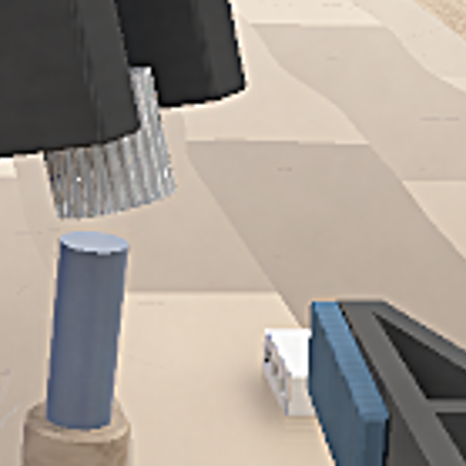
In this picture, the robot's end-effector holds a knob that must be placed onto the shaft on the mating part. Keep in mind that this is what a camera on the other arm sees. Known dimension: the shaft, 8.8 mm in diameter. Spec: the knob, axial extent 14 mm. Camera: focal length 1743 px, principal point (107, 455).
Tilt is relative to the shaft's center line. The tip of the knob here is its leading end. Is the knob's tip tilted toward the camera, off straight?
Yes.

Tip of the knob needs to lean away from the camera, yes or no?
Yes

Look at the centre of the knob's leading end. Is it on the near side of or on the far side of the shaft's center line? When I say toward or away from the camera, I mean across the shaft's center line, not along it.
near side

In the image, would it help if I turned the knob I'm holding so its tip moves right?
No

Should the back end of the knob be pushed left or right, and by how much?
Right, 18°
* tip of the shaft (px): (94, 241)
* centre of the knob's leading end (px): (116, 203)
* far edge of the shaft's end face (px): (95, 231)
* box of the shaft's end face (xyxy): [59, 231, 129, 252]
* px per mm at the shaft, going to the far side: 2.3
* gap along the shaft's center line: 8.3 mm
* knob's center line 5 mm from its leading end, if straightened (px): (120, 161)
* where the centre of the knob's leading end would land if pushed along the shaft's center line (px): (110, 270)
